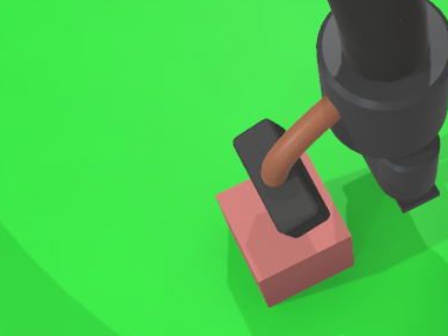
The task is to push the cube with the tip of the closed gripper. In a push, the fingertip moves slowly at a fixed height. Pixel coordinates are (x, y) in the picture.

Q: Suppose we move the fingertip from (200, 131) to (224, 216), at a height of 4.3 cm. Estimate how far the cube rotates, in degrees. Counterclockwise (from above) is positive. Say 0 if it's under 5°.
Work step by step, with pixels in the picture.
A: In the picture, it goes mostly down.
The center of mass is at (287, 231). Projected to the push's height, it's at (285, 223).
The push's line passes left of the center of mass.
Pushing down, left of the center of mass, turns it counterclockwise.
Answer: 18
